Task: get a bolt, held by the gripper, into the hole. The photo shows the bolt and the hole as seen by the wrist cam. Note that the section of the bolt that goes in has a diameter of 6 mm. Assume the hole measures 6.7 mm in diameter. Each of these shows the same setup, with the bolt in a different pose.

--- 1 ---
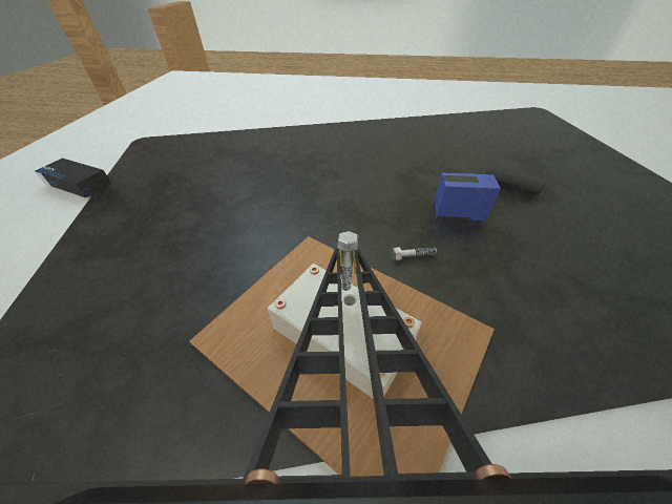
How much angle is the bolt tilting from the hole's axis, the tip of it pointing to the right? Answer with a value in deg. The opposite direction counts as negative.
-2

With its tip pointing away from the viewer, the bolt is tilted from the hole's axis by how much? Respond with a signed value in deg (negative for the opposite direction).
-9

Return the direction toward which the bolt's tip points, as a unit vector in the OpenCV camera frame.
[-0.02, 0.81, 0.59]

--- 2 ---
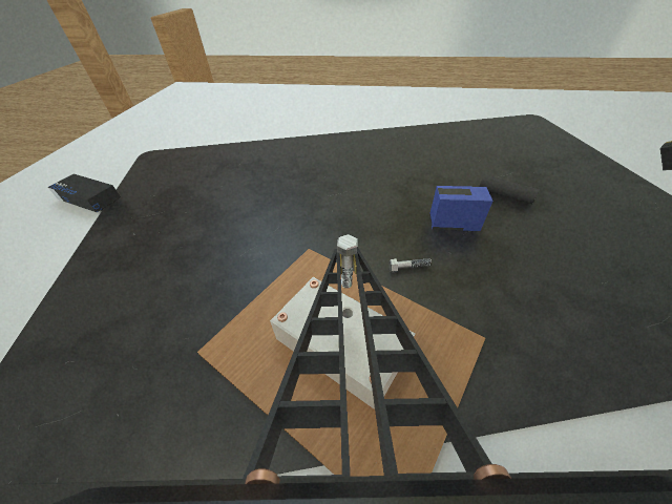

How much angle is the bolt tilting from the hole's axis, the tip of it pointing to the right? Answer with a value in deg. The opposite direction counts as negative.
-1

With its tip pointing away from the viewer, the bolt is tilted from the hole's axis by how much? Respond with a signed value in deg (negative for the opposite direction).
0

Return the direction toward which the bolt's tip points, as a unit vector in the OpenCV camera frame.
[0.02, 0.70, 0.71]
